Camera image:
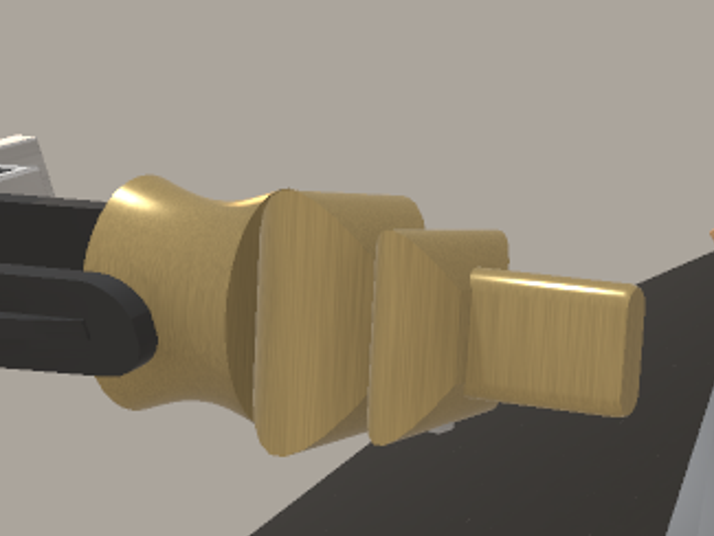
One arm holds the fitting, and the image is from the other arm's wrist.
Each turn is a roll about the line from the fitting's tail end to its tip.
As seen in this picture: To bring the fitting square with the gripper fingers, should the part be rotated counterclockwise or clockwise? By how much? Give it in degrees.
counterclockwise, 19 deg
